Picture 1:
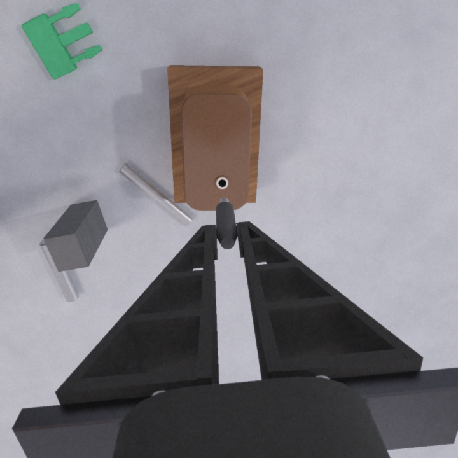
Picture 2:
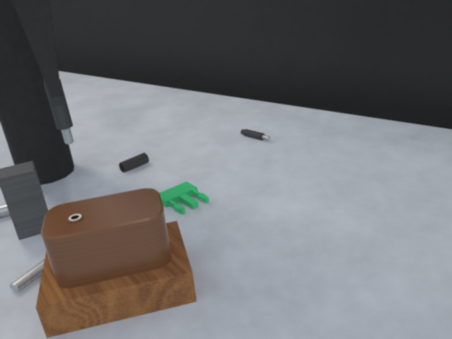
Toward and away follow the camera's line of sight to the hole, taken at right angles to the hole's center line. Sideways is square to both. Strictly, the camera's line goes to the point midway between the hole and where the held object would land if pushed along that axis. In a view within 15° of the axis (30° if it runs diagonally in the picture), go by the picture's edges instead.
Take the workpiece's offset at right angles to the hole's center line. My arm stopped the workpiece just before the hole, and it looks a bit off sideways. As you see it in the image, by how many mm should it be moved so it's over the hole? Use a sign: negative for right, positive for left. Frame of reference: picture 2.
+8.8 mm

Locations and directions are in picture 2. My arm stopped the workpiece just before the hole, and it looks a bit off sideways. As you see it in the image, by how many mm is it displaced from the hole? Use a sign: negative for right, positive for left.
-8.8 mm
